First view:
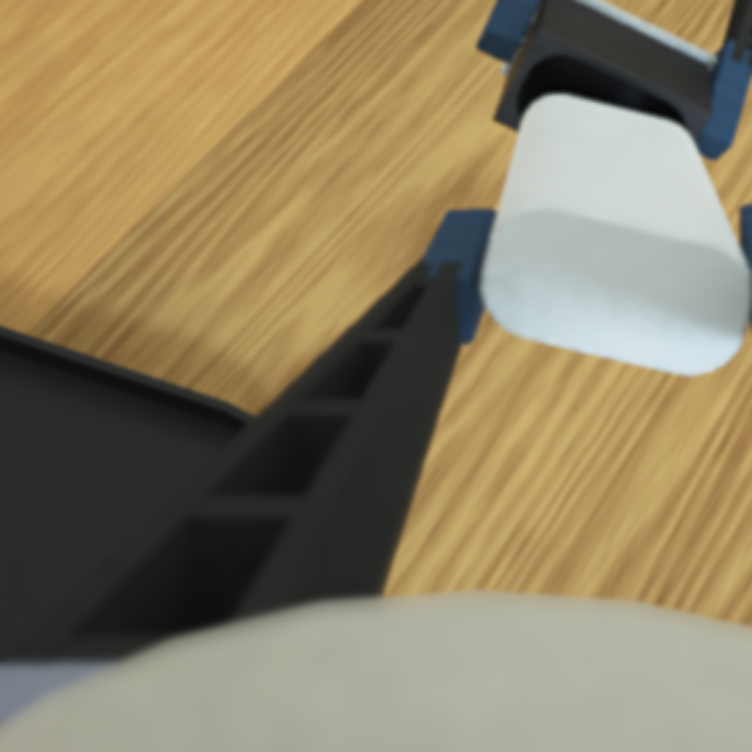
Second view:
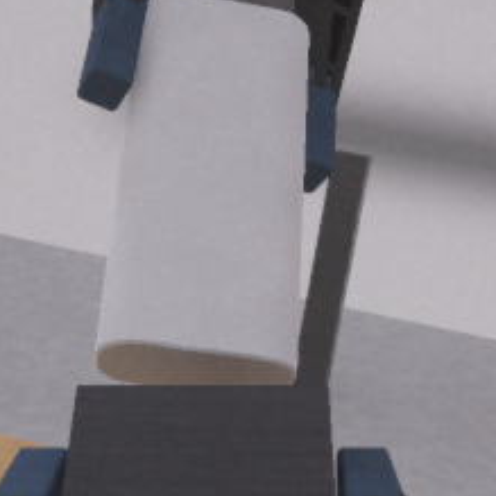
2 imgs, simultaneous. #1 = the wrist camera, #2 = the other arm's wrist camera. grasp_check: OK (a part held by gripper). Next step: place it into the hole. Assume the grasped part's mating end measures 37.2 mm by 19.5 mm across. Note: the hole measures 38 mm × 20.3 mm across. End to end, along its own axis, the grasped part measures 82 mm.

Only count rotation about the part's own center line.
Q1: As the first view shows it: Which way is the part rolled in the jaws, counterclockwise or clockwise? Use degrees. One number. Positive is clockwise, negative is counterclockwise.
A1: +16

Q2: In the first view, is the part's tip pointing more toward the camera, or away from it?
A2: away

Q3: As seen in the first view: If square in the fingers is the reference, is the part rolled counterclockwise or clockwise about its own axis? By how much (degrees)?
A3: clockwise, 16 deg

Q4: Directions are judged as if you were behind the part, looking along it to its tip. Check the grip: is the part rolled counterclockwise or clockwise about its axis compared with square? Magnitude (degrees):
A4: clockwise, 16 deg
